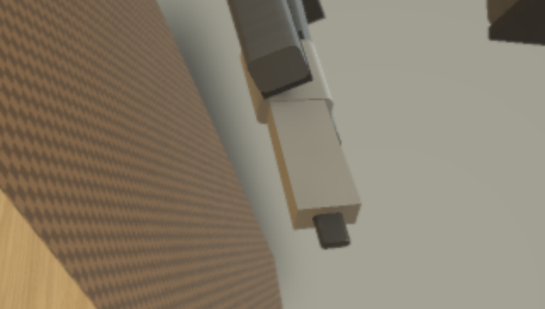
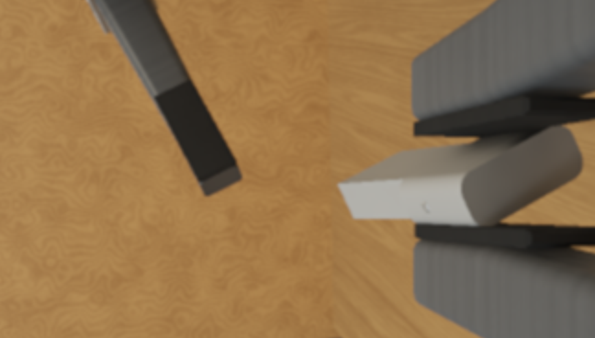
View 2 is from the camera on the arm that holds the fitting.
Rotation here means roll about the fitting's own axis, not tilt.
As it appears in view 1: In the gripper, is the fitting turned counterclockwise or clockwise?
Clockwise

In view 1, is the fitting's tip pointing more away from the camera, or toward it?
Toward
